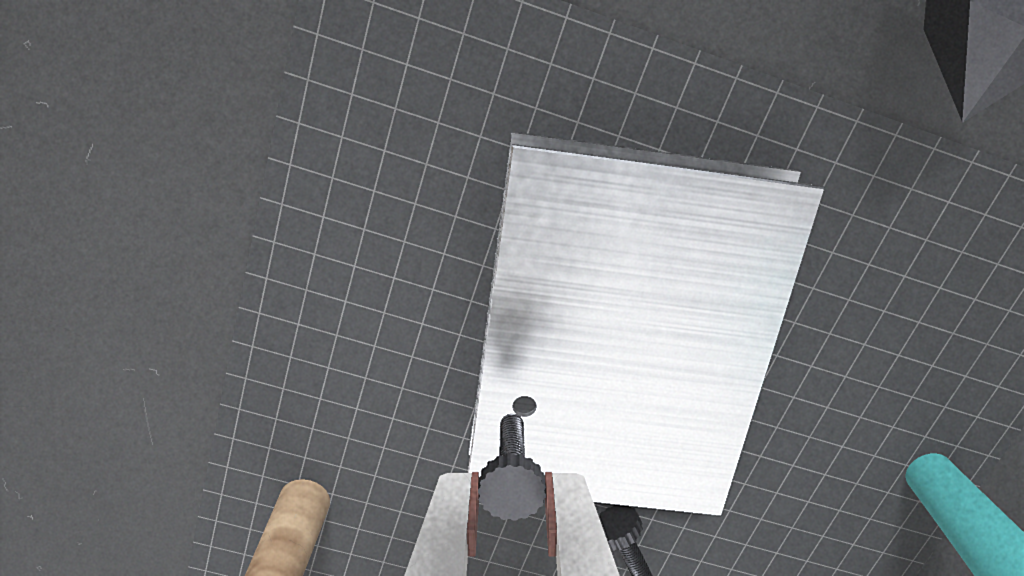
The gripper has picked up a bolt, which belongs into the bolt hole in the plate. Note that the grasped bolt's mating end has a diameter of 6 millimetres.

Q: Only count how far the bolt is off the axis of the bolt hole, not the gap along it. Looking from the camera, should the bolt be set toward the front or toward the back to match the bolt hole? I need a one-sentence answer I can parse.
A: It should be set toward the back.
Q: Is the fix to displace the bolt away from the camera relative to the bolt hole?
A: Yes
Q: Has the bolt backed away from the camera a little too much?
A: No
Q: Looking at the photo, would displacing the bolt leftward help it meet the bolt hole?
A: No
